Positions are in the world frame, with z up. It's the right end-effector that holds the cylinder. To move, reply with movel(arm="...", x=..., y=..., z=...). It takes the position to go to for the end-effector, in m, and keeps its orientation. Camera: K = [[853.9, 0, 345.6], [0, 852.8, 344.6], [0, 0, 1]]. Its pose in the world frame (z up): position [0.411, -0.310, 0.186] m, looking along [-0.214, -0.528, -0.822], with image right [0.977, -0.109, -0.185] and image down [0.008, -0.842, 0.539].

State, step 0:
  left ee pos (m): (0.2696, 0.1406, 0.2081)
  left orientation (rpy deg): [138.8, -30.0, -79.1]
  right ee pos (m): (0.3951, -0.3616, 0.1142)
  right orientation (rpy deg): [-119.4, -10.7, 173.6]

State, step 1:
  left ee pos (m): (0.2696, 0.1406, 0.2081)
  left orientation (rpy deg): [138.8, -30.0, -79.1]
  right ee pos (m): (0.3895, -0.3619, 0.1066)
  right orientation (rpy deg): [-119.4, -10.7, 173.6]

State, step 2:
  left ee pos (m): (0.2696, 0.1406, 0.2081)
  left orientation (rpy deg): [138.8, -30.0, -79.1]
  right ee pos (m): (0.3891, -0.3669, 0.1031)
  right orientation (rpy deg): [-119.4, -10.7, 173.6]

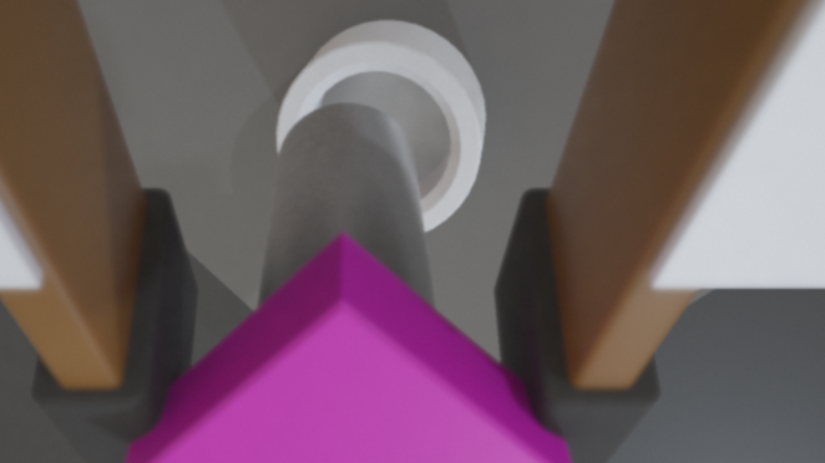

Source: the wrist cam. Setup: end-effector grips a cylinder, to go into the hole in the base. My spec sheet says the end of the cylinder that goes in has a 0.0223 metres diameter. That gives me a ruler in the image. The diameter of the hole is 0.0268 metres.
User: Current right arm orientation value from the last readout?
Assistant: [-119.4, -10.7, 173.6]
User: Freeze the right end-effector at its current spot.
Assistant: movel(arm="right", x=0.3891, y=-0.3669, z=0.1031)
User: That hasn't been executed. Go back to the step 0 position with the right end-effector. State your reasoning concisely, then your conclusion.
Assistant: Now at (0.3891, -0.3669, 0.1031)
Move by (0.0060, 0.0053, 0.0111)
x: 0.3891 + 0.0060 = 0.3951
y: -0.3669 + 0.0053 = -0.3616
z: 0.1031 + 0.0111 = 0.1142
=> movel(arm="right", x=0.3951, y=-0.3616, z=0.1142)
